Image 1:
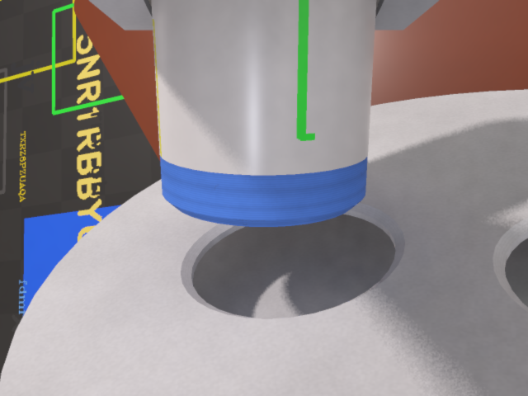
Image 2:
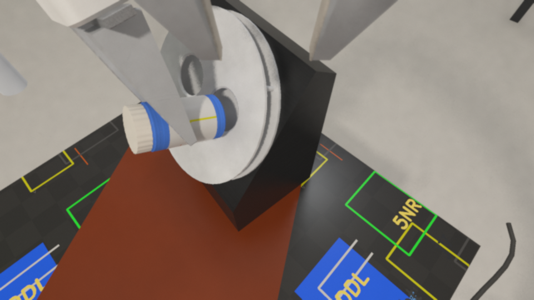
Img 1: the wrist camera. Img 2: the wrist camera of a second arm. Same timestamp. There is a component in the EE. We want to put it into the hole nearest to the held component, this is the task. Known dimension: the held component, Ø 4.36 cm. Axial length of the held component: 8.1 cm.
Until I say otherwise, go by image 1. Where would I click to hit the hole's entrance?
(290, 248)
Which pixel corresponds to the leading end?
(264, 196)
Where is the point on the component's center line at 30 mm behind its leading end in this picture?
(264, 54)
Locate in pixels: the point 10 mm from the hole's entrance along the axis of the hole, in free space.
(282, 207)
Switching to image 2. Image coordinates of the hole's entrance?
(222, 110)
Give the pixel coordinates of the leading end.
(215, 116)
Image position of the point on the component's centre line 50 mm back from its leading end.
(166, 124)
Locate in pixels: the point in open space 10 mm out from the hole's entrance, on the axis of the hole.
(214, 110)
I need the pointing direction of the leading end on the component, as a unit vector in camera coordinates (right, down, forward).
[0.79, -0.21, 0.58]
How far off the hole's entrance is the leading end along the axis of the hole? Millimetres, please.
11 mm
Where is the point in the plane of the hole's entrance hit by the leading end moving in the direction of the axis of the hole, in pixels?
(224, 115)
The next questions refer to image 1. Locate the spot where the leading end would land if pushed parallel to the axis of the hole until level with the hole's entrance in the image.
(272, 239)
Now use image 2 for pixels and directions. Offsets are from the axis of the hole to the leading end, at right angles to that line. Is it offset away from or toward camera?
Toward
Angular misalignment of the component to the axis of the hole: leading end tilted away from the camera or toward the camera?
Toward
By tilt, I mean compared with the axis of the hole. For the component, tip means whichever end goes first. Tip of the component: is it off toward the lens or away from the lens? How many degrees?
Toward the lens, 12°
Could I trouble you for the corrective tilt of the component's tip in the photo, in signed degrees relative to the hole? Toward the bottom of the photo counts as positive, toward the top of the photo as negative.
+5°
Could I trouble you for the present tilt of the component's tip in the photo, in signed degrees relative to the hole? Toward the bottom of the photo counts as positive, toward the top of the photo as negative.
-5°
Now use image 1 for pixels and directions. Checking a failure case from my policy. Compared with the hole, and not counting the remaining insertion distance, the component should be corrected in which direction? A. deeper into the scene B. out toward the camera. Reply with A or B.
B
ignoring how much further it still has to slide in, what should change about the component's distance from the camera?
make it closer
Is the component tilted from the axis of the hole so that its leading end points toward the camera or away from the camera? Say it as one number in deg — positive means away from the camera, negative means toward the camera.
-8
